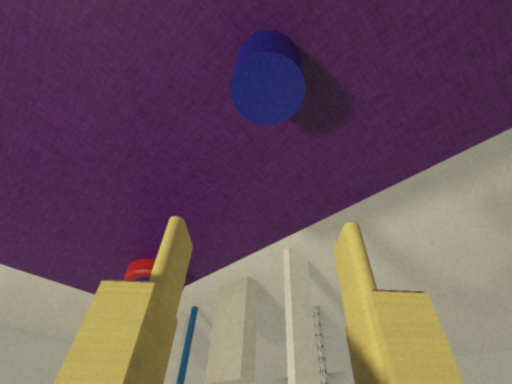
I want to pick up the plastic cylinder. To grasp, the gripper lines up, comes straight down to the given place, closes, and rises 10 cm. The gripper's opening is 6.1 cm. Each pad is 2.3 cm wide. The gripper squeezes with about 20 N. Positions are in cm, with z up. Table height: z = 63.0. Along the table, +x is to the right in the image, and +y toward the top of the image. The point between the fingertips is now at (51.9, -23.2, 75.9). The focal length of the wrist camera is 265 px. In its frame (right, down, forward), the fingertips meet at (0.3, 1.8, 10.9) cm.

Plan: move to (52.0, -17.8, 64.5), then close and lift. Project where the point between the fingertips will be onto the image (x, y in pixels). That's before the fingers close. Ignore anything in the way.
(270, 11)

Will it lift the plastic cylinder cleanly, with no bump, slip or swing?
No.

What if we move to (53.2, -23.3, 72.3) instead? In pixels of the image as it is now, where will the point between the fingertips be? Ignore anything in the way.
(290, 178)

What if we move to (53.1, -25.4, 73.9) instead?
(285, 229)

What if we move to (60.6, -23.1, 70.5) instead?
(425, 156)

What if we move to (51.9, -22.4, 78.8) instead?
(261, 299)

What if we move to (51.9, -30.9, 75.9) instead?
(260, 306)

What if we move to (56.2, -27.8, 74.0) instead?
(335, 256)

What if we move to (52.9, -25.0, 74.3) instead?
(283, 231)

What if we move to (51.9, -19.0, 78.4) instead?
(263, 222)
